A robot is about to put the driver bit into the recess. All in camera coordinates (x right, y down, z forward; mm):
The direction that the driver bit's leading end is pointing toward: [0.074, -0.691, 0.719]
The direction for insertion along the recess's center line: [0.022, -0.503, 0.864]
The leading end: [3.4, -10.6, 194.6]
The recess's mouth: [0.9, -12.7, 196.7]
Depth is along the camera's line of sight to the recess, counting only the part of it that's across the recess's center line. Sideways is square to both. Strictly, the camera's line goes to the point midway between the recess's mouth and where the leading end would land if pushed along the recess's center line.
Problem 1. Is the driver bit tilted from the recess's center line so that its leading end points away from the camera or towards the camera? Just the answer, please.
towards
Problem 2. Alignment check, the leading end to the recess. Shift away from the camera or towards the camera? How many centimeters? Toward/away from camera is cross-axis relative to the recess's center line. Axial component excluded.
towards, 0.07 cm
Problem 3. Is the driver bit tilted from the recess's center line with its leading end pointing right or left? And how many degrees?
right, 2.8°
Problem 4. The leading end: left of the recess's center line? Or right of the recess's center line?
right
